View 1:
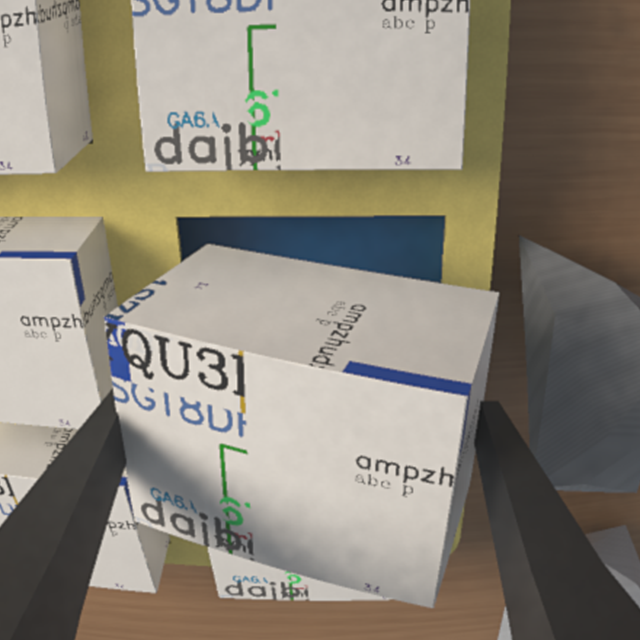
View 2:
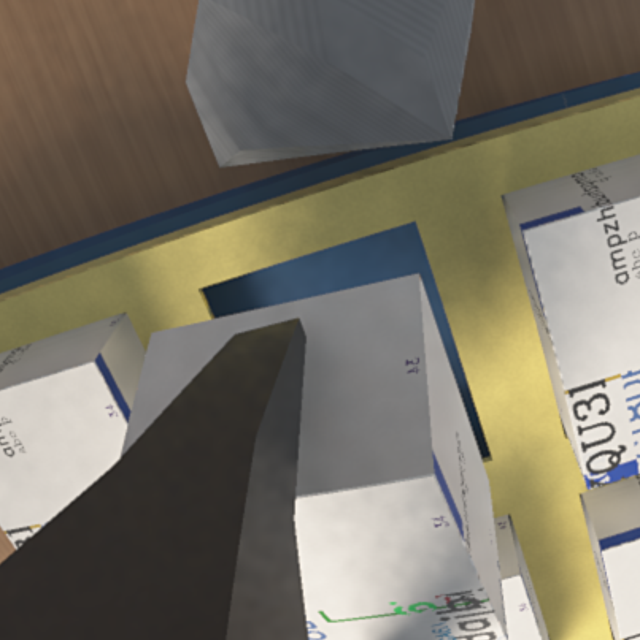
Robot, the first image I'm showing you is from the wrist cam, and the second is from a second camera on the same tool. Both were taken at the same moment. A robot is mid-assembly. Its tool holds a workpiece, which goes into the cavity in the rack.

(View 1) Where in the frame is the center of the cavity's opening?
(312, 307)

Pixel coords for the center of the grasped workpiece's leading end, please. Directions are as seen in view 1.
(340, 369)

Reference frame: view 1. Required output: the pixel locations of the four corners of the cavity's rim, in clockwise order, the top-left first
(175, 216), (446, 215), (435, 385), (197, 385)

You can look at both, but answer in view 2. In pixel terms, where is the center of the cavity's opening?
(352, 381)

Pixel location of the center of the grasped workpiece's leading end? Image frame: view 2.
(337, 416)

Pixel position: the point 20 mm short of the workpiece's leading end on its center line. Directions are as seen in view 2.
(335, 513)

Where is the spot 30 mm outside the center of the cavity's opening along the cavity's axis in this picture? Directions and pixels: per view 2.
(347, 466)

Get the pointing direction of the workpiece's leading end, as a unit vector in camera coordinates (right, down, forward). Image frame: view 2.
[-0.04, -0.66, 0.75]

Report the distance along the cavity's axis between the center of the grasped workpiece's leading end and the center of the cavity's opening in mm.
23.6 mm

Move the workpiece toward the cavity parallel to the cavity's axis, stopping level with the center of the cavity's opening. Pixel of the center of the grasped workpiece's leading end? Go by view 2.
(343, 354)

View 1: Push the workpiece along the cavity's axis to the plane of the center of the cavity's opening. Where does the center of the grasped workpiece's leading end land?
(341, 308)

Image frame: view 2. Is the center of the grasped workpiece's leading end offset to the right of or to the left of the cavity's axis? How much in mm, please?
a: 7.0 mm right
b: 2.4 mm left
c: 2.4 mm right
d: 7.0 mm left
b

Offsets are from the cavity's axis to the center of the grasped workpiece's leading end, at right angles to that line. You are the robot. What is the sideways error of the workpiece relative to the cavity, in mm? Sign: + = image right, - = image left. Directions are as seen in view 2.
-2.4 mm

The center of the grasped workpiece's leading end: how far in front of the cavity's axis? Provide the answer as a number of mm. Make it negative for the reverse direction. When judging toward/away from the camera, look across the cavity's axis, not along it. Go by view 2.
6.1

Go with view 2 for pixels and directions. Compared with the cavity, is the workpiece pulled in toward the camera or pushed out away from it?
Pulled in

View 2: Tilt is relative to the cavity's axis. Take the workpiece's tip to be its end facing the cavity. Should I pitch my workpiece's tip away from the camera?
Yes.

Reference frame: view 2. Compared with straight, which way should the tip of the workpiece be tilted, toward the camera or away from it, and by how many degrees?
Away from the camera, 18.8°

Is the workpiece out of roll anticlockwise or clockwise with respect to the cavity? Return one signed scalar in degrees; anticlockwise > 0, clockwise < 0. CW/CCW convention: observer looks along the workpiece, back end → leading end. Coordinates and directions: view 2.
-2.0

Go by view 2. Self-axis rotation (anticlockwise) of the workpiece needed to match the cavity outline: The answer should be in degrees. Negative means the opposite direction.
2.0

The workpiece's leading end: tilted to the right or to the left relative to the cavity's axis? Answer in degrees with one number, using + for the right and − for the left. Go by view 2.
-2.4

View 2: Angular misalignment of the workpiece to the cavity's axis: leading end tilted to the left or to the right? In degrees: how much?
2.4° left

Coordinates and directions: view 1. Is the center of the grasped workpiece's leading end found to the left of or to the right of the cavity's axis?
right
